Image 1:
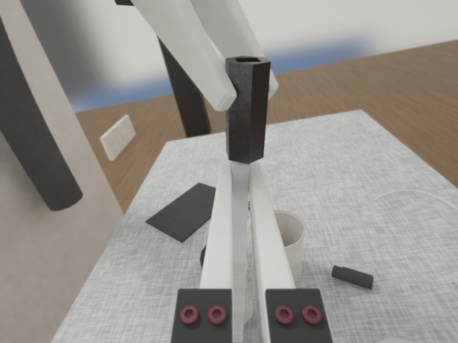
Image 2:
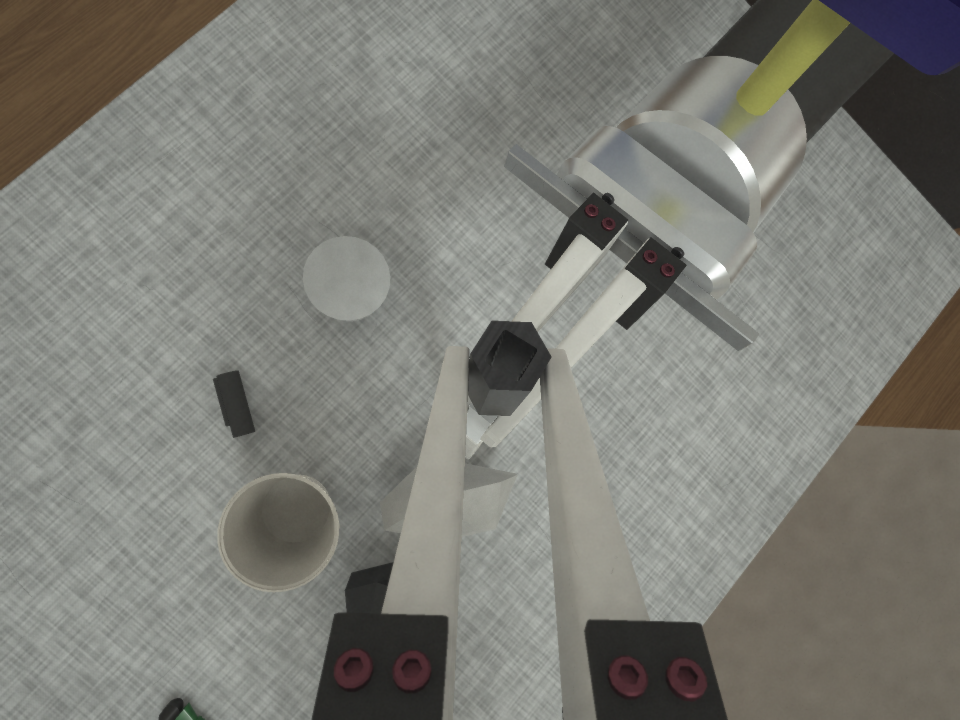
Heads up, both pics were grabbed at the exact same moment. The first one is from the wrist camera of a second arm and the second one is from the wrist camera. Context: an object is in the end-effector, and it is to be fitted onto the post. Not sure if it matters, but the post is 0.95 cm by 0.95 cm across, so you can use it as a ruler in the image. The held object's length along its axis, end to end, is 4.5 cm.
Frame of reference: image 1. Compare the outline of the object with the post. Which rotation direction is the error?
Counterclockwise
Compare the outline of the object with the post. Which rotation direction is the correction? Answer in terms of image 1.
Clockwise
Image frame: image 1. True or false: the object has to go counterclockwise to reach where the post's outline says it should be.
False.
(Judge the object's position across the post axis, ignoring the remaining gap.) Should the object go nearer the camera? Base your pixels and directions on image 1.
No
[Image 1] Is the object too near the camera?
Yes
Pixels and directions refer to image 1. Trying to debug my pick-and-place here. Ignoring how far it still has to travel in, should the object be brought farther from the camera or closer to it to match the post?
Farther
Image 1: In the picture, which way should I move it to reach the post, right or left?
left
